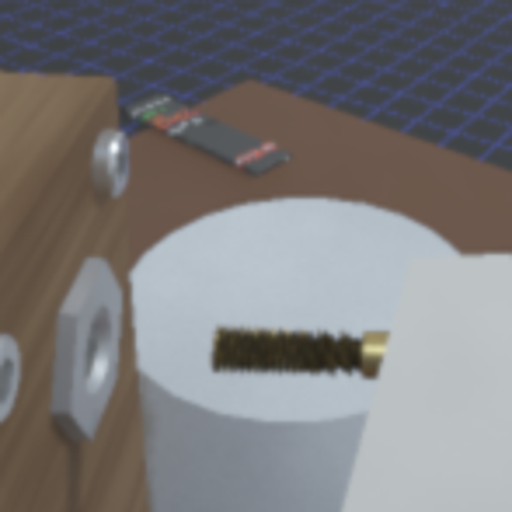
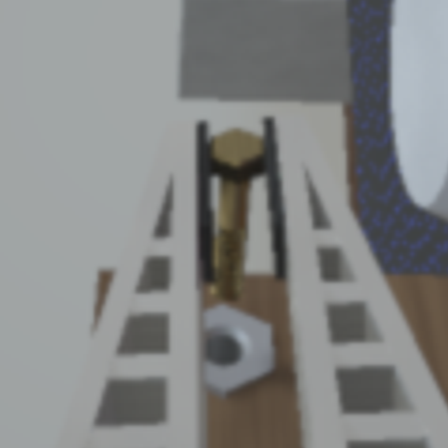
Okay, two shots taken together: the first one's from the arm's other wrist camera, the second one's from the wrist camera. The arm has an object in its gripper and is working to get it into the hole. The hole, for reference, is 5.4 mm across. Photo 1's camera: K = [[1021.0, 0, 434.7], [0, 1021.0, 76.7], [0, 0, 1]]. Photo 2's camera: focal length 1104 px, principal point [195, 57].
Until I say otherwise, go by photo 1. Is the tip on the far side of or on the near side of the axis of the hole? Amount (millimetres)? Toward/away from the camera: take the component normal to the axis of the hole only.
Far side, 0.5 mm
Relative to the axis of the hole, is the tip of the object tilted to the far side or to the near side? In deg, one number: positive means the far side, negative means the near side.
0
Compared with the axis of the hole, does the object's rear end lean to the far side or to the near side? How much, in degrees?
0 degrees
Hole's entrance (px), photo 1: [98, 349]
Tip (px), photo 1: [215, 348]
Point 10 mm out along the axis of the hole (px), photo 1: [221, 354]
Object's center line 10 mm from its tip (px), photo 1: [336, 353]
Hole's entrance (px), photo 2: [223, 345]
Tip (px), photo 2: [227, 291]
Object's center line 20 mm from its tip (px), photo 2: [236, 170]
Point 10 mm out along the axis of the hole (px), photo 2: [227, 292]
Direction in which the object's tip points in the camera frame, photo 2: [-0.03, 0.83, 0.56]
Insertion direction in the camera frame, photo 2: [-0.03, 0.83, 0.56]
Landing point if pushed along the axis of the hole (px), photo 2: [223, 341]
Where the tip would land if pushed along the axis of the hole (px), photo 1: [100, 343]
